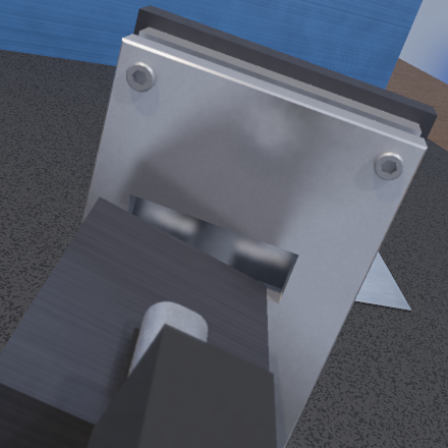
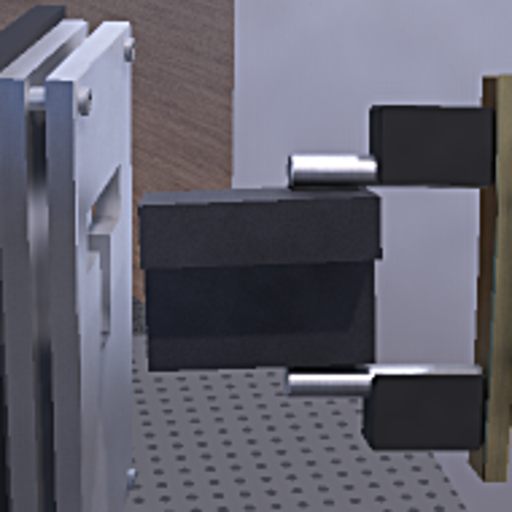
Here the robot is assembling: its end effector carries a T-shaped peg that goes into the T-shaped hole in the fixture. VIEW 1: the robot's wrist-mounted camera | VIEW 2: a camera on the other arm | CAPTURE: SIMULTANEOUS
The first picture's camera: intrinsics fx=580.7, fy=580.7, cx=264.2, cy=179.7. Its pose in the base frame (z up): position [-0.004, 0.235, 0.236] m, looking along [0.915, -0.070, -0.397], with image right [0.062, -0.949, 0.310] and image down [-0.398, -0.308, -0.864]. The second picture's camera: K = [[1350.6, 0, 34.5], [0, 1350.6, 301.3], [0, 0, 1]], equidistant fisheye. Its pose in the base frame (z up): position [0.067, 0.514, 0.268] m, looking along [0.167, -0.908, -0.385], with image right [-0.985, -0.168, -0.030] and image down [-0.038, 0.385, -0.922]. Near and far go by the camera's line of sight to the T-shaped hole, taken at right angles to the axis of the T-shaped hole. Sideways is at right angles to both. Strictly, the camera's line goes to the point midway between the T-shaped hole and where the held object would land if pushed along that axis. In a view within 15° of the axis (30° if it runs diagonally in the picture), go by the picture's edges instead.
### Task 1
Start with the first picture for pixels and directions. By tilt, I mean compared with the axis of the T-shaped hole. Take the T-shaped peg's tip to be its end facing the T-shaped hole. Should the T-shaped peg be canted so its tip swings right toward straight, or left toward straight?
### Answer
Right
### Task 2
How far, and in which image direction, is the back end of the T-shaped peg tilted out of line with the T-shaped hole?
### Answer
8° to the right
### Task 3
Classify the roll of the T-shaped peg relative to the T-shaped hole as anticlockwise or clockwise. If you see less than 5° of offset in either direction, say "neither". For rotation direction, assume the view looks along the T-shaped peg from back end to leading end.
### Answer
clockwise
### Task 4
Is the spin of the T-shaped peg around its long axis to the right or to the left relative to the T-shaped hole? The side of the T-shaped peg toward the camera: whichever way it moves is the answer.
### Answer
right
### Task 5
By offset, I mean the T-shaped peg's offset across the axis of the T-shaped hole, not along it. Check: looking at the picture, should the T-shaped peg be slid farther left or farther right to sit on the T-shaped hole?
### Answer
Farther right
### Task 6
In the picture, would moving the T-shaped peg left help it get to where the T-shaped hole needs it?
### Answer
No
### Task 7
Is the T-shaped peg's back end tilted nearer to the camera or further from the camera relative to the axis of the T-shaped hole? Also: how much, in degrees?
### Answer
nearer, 4°
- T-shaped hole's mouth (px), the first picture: (191, 295)
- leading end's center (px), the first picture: (141, 311)
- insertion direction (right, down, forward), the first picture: [0.13, -0.37, 0.92]
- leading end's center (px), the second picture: (145, 283)
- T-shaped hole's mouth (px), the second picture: (105, 266)
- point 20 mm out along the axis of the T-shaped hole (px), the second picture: (193, 272)
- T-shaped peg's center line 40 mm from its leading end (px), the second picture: (328, 276)
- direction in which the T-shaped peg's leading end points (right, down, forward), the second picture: [-0.99, 0.04, 0.13]
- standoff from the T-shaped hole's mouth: 10 mm
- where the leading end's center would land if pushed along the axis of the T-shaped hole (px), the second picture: (98, 280)
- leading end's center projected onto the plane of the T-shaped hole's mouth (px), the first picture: (157, 283)
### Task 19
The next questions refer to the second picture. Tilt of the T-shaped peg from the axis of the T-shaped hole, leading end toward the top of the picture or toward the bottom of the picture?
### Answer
down
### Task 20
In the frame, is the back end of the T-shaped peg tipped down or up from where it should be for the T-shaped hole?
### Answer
up
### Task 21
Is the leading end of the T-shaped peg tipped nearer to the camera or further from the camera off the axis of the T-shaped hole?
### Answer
nearer
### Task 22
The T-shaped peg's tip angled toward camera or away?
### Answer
toward
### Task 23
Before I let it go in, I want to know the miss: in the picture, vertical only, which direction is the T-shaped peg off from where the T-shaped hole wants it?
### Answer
Down
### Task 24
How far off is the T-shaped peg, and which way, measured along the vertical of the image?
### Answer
3 mm toward the bottom
